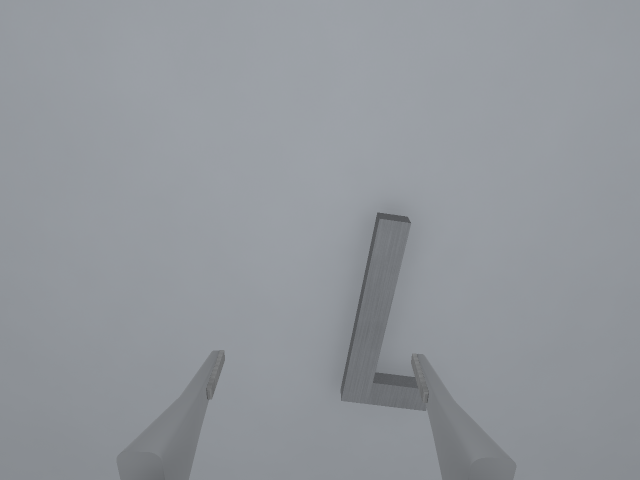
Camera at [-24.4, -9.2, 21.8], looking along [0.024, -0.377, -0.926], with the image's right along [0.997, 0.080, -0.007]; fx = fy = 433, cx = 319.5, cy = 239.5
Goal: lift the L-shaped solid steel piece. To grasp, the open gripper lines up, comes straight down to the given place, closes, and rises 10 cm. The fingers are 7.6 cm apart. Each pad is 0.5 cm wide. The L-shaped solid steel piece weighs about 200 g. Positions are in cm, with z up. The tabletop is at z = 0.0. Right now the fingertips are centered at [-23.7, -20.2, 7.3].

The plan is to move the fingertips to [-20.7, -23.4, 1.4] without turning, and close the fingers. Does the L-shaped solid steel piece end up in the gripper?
No

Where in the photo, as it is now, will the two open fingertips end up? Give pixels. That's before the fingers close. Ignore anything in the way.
[300, 339] and [435, 342]
